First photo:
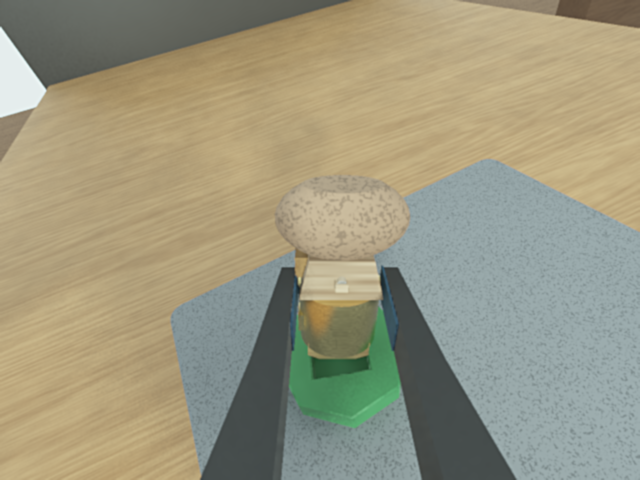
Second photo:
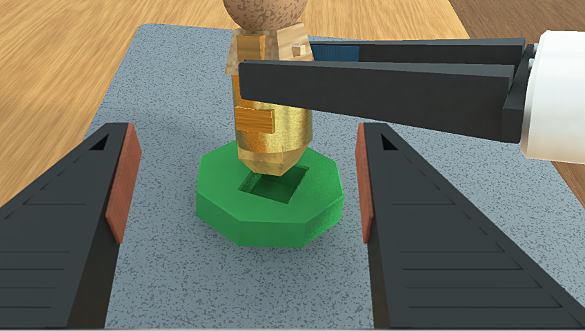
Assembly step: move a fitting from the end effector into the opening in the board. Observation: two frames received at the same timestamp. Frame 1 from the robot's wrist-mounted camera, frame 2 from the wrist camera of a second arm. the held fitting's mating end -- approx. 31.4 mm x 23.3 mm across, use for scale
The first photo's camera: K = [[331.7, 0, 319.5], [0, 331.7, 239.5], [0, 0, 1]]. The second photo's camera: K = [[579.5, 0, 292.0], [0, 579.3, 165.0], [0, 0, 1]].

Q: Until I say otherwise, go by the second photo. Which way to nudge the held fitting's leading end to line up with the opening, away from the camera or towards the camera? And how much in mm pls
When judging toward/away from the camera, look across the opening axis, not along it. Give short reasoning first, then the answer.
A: The second photo: lower end at [275, 167], opening at [274, 178]
The first photo: lower end at [336, 348], opening at [338, 353]
Let g be the gap along the axis, d the offset away from the second photo's camera, and s the offset to the right in the second photo
s ≈ 0.0 mm
In the second photo it looks 5.3 mm out along the axis: 0.81 g + 0.58 d = 5.3
In the first photo it looks -0.1 mm across the axis (right is positive): 0.98 d + 0.21 s = -0.1
Solving: g = 6.6 mm, d = -0.1 mm
Final answer: 0.1 mm away
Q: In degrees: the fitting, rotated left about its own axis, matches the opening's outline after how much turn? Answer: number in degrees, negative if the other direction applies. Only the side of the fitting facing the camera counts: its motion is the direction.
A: -6
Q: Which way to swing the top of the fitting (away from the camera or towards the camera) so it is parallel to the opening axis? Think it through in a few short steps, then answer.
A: If it were straight, the fitting would be seen about 56° from end-on
It's seen about 69° from end-on
Its top leans 69 - 56 = 13° away from the camera, so its lower end points towards the camera
Final answer: towards
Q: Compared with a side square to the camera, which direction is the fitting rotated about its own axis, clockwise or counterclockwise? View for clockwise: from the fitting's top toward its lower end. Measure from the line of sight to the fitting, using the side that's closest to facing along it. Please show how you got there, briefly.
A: Across its lower end, its midline runs from [262, 165] to [289, 169]
Square to the camera, that would run from [261, 168] to [290, 166]
So it's rolled about 26° clockwise
Final answer: clockwise
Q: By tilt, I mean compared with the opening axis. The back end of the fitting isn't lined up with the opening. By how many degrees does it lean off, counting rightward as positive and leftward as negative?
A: -8°
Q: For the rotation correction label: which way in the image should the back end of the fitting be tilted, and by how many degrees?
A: Right, 8°
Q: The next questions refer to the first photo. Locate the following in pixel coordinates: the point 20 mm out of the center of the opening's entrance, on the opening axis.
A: [333, 336]
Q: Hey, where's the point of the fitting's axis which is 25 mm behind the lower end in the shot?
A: [338, 316]
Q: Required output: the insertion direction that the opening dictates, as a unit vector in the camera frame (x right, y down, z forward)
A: [0.16, 0.70, 0.70]
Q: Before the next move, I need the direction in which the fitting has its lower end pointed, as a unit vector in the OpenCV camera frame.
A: [0.00, 0.84, 0.54]
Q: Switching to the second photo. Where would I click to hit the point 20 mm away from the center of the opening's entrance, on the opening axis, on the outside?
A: [278, 144]
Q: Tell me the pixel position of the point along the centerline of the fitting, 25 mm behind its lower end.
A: [273, 118]
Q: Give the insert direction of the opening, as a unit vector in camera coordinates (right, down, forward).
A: [-0.10, 0.82, 0.56]
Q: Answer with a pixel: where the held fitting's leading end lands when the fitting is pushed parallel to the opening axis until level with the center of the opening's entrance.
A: [274, 178]
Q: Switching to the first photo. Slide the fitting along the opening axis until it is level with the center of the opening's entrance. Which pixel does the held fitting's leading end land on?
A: [338, 353]
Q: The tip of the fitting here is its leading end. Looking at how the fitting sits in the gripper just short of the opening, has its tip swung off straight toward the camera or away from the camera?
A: Its tip has swung 10° toward the camera.
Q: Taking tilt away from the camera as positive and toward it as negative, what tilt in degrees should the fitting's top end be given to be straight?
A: -10°
